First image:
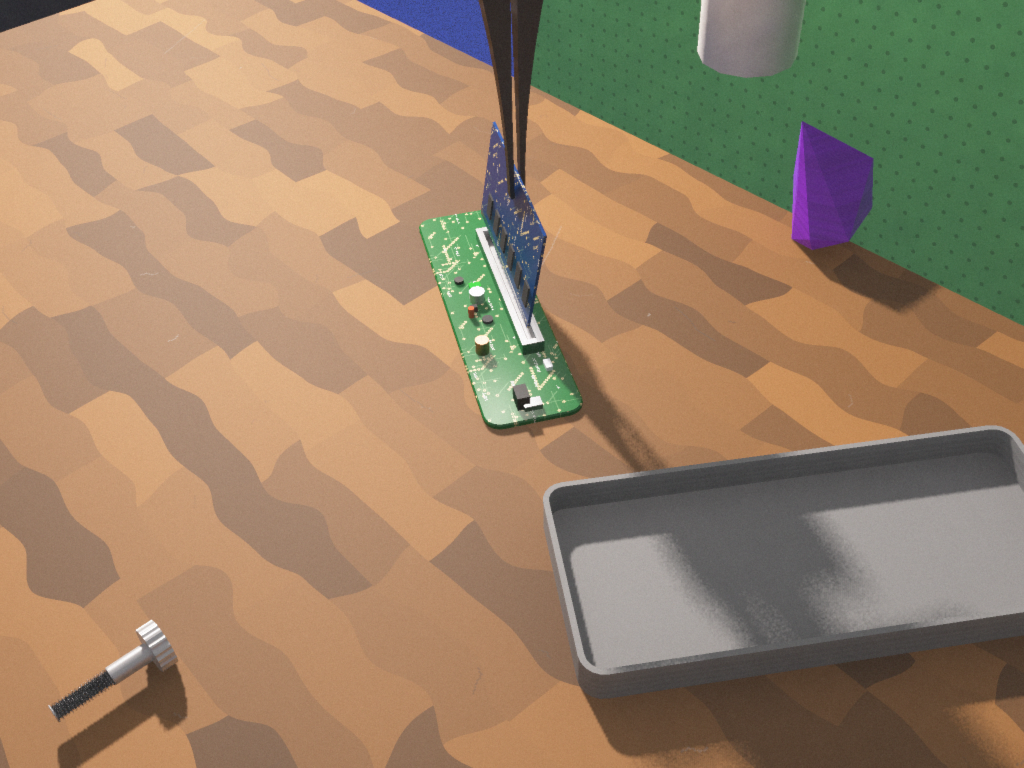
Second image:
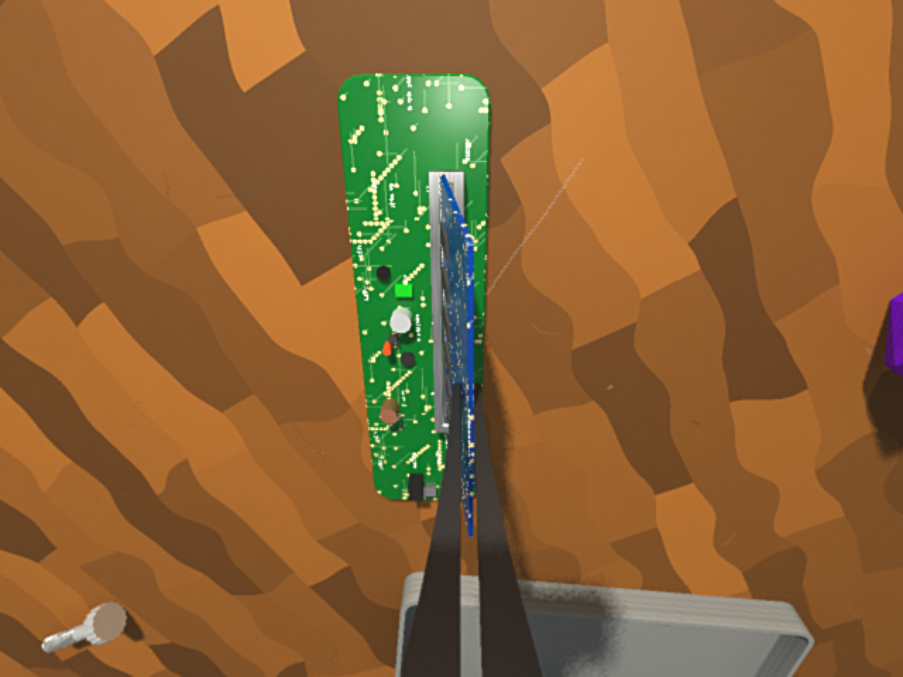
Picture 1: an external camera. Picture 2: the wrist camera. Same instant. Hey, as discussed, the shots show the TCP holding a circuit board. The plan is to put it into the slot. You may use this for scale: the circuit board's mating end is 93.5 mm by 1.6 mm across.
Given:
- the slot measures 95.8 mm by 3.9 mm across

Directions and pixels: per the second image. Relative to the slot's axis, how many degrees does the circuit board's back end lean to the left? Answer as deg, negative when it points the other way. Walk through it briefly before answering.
Leading end at x=445, y=308
50 mm back along its center line: x=465, y=395
If it were straight, that would be at x=440, y=382
The difference has a component of 26.3 px to the right
At about 3.74 px/mm, that's 26.3 / 3.74 = 7.0 mm
Its back end leans asin(7.0 / 50) = 8° that way, so its leading end points to the left
So: -8
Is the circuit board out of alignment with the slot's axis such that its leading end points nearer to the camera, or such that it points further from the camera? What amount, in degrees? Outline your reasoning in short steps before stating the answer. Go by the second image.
Leading end at x=445, y=308
50 mm back along its center line: x=465, y=395
If it were straight, that would be at x=440, y=382
The difference has a component of 13.2 px further from the camera
At about 3.18 px/mm, that's 13.2 / 3.18 = 4.2 mm
Its back end leans asin(4.2 / 50) = 5° that way, so its leading end points nearer to the camera
So: nearer, 5°
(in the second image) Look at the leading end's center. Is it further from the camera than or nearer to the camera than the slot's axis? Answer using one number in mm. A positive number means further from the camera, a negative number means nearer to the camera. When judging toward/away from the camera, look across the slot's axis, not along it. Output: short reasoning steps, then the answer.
The second image: leading end at x=445, y=308, slot at x=447, y=318
The first image: leading end at x=503, y=267, slot at x=507, y=281
Let g be the gap along the axis, d the offset away from the second image's camera, and s the offset to the right in the second image
s ≈ -0.9 mm
In the second image it looks -3.7 mm out along the axis: 0.41 g + 0.91 d + 0.01 s = -3.7
In the first image it looks 7.4 mm out along the axis: 0.79 g - 0.61 d + 0.09 s = 7.4
Solving: g = 4.7 mm, d = -6.2 mm
So: -6.2
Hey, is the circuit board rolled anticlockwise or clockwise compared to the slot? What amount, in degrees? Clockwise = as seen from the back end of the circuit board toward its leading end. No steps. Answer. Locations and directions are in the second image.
anticlockwise, 1°
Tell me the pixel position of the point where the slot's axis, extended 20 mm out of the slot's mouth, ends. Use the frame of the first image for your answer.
x=506, y=250
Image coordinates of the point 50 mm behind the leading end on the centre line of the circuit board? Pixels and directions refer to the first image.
x=515, y=191
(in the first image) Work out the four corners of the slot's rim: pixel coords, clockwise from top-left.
x=483, y=231, x=490, y=230, x=535, y=337, x=527, y=338
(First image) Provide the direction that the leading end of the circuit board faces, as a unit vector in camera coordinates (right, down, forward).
[-0.12, 0.68, 0.72]
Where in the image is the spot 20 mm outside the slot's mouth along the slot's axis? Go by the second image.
x=445, y=343
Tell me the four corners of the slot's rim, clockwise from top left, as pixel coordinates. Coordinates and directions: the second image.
x=440, y=184, x=452, y=184, x=453, y=424, x=443, y=424
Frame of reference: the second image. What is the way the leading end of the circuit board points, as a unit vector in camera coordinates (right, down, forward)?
[-0.12, -0.53, 0.84]
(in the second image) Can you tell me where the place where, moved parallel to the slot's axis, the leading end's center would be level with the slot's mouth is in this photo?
x=446, y=303
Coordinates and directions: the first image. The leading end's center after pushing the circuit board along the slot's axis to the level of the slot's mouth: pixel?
x=504, y=274
